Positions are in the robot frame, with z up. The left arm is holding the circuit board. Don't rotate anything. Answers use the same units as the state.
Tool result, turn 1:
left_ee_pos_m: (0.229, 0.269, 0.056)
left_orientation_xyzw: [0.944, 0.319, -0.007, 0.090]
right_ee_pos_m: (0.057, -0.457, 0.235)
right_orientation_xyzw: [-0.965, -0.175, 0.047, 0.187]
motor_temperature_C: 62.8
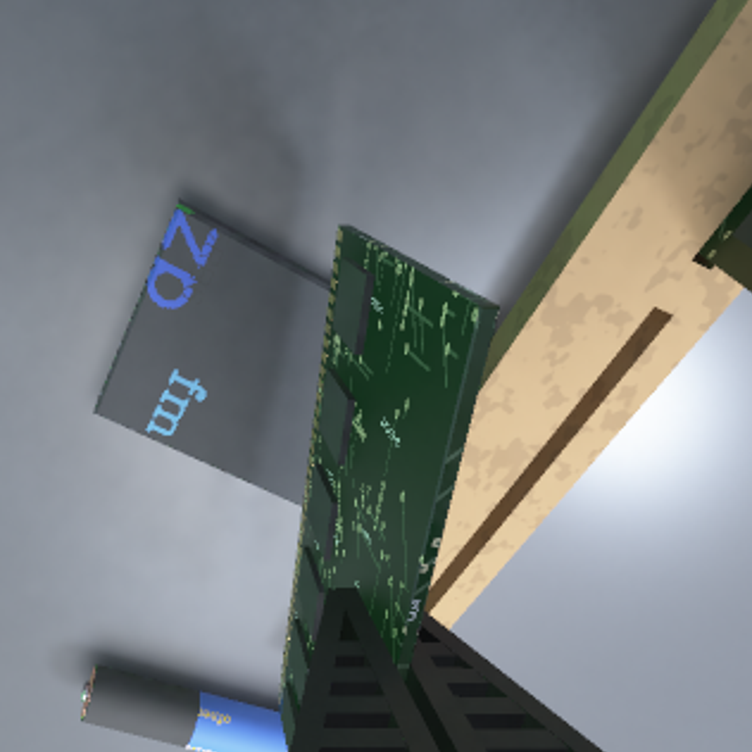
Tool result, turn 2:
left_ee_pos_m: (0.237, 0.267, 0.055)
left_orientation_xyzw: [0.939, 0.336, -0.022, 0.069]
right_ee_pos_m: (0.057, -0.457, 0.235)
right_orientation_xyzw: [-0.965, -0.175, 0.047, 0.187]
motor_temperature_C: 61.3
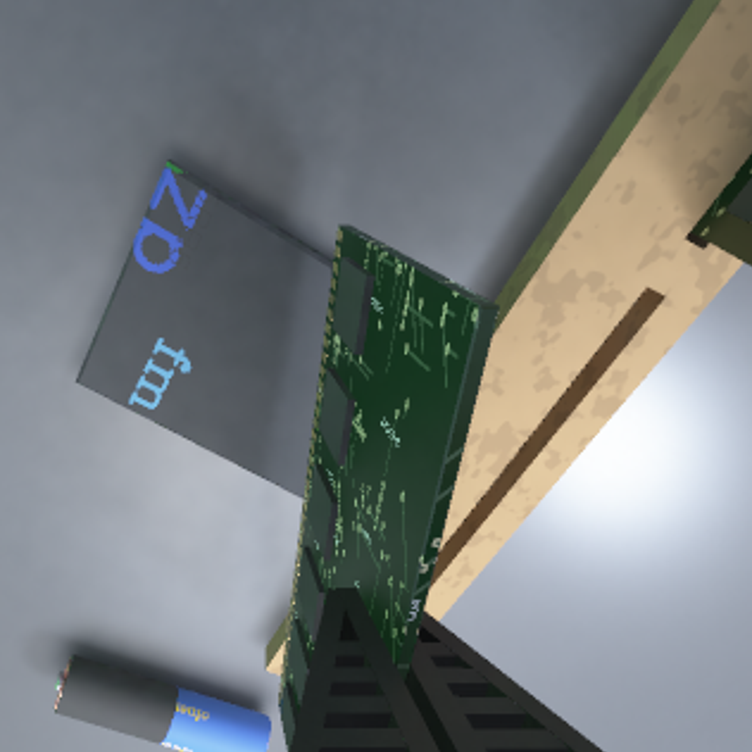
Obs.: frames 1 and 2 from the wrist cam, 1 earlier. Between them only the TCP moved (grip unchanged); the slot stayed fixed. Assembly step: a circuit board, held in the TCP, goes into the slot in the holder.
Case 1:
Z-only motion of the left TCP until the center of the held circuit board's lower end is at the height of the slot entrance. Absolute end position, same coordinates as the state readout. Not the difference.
(0.237, 0.267, 0.047)
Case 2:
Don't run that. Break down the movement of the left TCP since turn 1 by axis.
(0.008, -0.002, -0.001)
